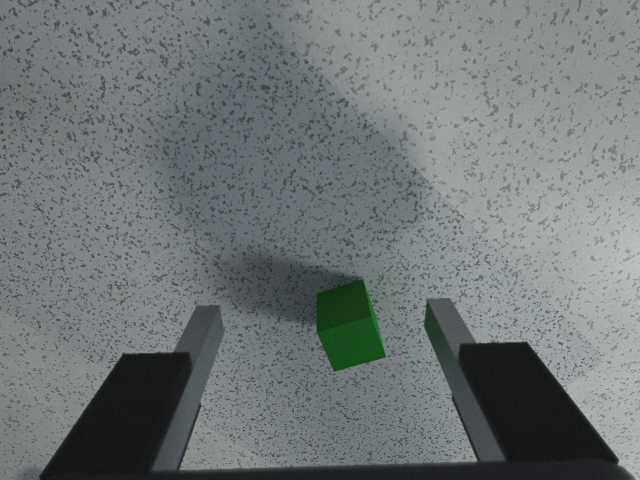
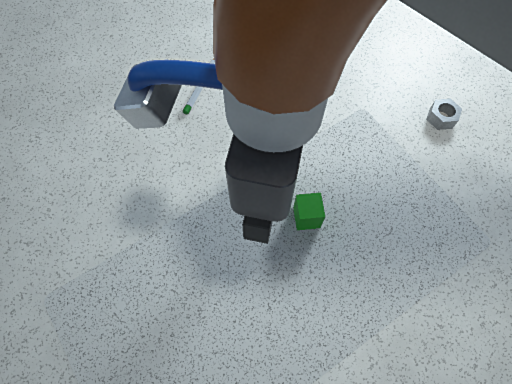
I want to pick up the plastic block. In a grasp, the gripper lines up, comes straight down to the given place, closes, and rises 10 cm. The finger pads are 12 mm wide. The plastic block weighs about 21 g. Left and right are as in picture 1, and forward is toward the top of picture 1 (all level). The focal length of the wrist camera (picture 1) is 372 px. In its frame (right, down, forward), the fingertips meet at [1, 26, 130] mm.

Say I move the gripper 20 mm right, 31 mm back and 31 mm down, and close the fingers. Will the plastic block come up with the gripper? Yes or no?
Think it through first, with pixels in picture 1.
Open fingertips: [288, 331] and [442, 327]
Their height above the table: 36 mm
Way in: clear.
Between the pads: nothing. They close 2 mm short of it.
Answer: No
